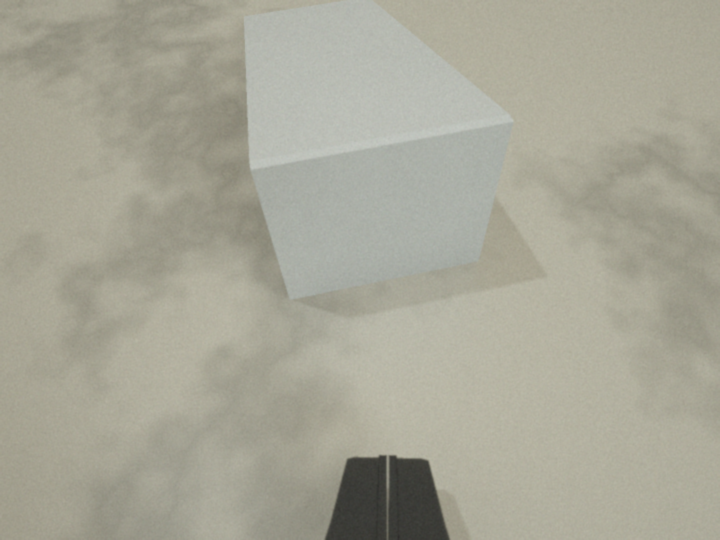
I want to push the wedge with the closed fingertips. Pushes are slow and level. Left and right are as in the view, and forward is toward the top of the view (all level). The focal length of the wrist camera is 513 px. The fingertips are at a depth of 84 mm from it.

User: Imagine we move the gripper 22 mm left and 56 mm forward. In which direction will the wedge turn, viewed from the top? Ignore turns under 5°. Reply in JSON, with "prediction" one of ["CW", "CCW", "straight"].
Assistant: {"prediction": "CW"}

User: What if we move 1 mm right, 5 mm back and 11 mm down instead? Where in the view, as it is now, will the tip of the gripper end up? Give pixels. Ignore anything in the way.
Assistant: (396, 515)
